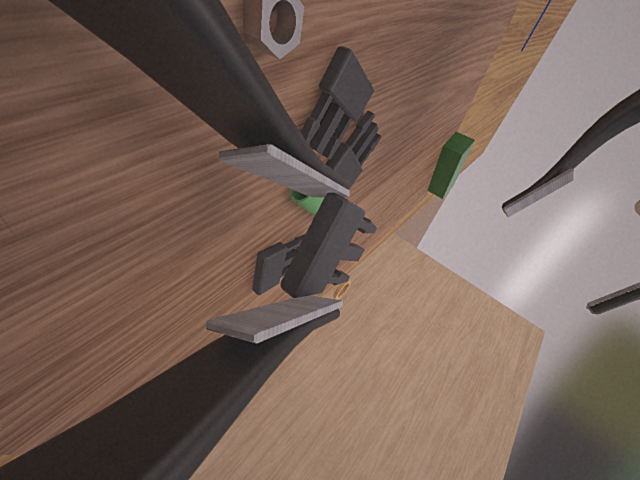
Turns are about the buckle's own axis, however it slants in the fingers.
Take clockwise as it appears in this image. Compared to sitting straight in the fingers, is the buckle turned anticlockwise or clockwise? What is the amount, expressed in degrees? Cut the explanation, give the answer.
26 degrees clockwise
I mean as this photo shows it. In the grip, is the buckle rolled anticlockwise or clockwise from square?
clockwise
